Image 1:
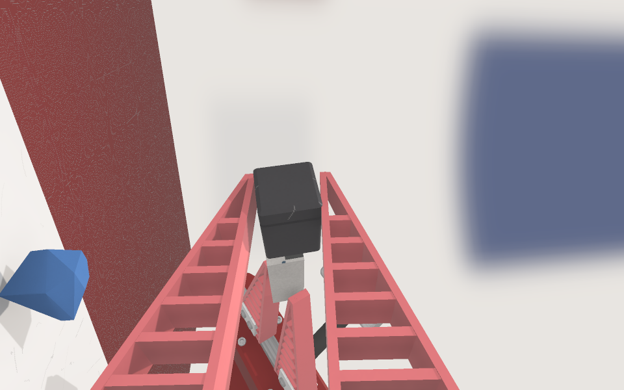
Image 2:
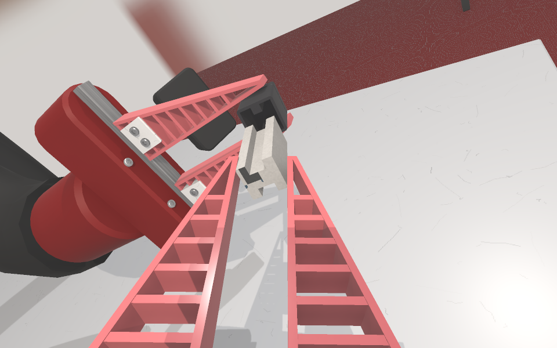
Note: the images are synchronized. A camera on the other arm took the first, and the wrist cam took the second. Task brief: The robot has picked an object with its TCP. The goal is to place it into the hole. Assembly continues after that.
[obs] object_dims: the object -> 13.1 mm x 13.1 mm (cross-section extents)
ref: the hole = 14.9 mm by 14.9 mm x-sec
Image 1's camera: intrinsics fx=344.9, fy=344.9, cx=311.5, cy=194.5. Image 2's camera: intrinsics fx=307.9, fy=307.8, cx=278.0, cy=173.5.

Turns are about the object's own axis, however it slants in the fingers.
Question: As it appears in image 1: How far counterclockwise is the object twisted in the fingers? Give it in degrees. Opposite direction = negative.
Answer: -24
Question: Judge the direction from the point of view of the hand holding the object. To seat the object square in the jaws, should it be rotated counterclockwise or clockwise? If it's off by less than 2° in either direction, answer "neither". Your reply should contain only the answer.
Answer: clockwise
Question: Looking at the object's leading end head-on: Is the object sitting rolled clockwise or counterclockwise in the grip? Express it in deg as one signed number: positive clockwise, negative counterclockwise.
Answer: +24
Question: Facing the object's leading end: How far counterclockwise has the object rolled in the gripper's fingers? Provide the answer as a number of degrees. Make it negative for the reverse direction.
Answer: -24
